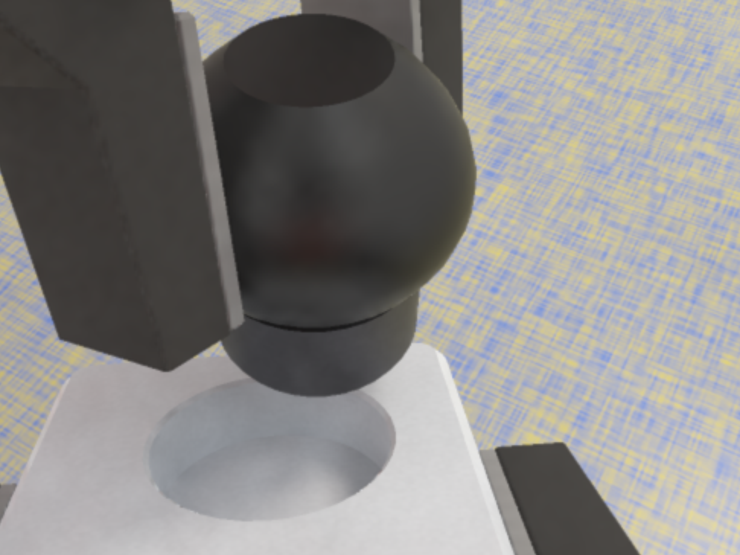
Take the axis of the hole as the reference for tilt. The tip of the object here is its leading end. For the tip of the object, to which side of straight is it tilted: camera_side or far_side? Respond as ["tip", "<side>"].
["tip", "far_side"]
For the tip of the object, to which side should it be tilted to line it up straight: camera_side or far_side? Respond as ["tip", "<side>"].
["tip", "camera_side"]
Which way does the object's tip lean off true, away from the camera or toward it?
Away
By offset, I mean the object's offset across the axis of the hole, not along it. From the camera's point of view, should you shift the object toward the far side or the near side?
The near side
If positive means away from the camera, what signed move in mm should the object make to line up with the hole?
-12 mm
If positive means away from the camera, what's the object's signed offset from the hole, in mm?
+12 mm
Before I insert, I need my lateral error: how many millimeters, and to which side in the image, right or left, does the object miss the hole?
7 mm, right
